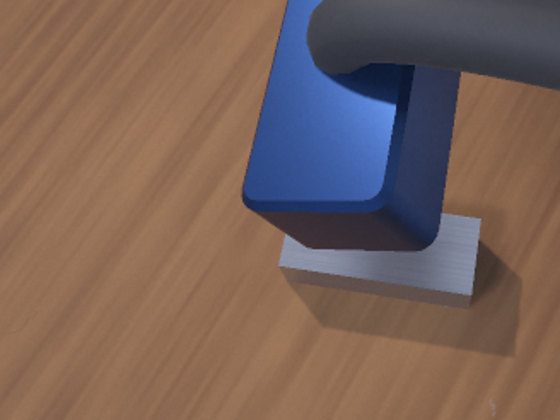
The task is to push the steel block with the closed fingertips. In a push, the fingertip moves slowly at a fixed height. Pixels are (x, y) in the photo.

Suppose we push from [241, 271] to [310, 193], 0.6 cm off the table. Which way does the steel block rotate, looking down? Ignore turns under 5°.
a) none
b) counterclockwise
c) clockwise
c
